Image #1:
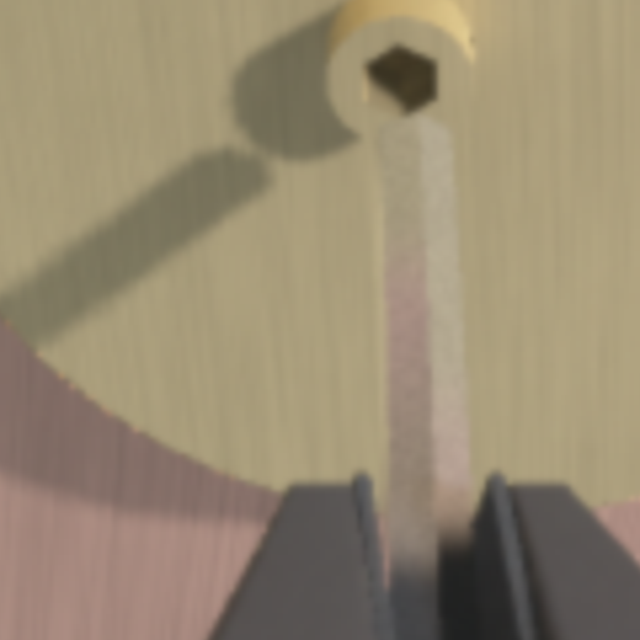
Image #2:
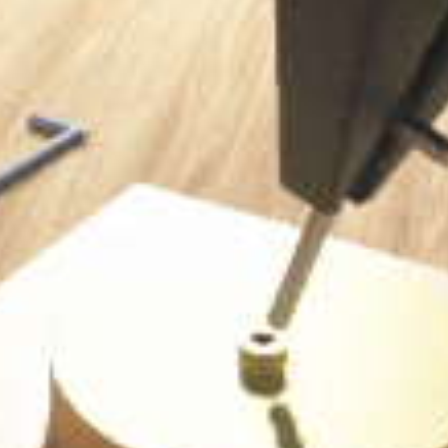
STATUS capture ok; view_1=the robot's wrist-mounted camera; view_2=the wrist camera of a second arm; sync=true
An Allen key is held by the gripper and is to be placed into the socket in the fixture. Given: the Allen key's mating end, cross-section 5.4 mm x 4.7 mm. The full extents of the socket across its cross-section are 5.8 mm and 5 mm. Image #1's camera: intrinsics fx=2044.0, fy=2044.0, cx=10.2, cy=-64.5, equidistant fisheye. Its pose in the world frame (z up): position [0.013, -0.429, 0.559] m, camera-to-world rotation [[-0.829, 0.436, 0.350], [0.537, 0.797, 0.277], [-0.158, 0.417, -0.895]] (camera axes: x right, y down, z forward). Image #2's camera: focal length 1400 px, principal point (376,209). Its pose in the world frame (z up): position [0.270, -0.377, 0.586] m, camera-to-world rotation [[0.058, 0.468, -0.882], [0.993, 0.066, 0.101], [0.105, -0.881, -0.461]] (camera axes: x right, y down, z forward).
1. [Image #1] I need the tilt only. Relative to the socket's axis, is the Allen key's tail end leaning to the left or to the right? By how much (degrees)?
1° right

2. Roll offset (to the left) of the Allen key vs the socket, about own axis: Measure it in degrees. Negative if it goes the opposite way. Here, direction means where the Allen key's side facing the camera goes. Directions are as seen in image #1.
-11

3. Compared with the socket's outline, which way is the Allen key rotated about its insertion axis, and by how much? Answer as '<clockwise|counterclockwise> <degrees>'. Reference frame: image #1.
clockwise 11

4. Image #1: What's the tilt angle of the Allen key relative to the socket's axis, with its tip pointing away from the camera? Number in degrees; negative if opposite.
-15

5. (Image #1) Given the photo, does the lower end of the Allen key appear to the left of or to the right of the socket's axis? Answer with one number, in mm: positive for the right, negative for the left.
1

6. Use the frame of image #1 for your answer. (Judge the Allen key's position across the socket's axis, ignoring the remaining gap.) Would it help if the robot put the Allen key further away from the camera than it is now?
No

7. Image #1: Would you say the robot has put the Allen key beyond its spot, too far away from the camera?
Yes
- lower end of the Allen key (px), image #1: (412,138)
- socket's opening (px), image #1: (400,82)
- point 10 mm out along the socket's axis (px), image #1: (401,159)
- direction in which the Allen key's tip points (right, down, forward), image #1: [0.11, -0.64, 0.76]
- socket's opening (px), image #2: (263,338)
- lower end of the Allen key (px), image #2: (276,324)
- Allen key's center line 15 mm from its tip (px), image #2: (301,264)
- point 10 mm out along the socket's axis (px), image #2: (266,294)
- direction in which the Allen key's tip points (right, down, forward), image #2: [-0.35, 0.79, 0.51]
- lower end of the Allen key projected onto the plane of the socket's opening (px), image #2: (274,340)
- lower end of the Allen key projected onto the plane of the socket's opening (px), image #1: (411,110)
